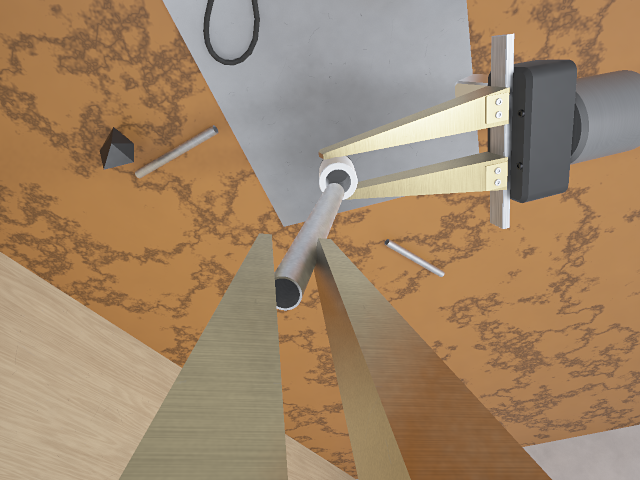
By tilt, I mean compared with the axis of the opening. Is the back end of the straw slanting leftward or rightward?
It slants leftward.
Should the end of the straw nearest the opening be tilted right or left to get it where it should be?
left
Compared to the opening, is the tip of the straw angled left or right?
Right.
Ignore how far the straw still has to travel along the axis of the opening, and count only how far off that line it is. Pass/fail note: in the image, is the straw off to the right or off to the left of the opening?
Off to the left
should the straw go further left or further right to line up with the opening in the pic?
further right
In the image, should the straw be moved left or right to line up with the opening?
Right
